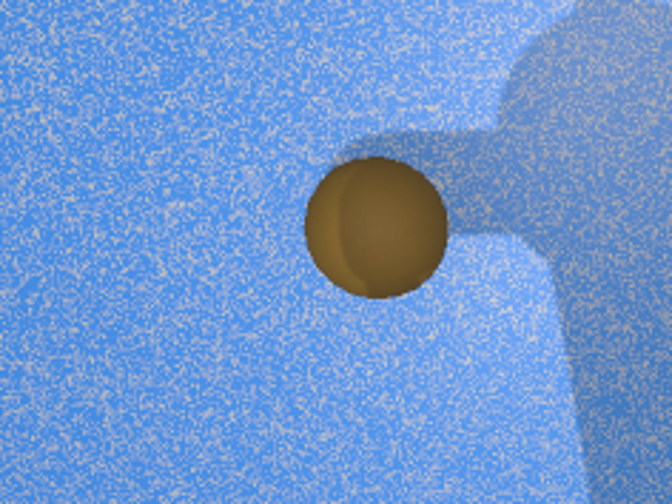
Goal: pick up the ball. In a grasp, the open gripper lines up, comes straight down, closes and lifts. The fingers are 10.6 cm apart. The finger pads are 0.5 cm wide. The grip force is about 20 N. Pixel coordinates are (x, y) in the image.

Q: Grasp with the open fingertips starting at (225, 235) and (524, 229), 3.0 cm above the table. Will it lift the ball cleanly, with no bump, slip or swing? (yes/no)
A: yes
